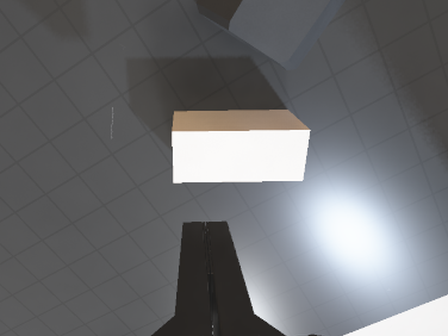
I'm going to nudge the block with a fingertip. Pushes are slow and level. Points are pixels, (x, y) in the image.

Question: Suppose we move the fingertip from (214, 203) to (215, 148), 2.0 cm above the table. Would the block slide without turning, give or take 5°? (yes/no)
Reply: no
